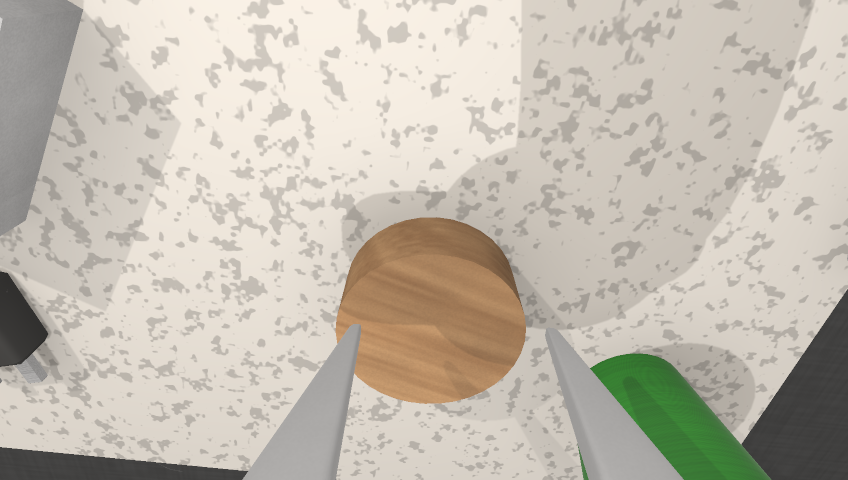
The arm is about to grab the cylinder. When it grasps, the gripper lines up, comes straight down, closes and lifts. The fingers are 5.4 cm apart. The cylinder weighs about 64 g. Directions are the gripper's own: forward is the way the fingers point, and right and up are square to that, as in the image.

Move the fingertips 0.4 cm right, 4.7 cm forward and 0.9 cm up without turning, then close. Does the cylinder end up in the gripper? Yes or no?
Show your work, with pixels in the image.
Open fingertips: (384, 226) and (531, 229)
Their height above the table: 0.9 cm
Way in: clear.
The fingers overlap it by 1.9 cm from their tips.
They only catch its edge, so the first finger pushes it aside.
Answer: No

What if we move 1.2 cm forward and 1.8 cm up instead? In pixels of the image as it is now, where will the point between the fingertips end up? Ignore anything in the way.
(454, 256)

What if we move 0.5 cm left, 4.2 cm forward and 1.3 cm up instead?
(435, 225)

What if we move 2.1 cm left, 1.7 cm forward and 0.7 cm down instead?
(387, 310)

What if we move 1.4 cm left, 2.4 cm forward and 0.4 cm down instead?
(408, 293)

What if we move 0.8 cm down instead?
(452, 351)

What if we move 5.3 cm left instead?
(273, 327)
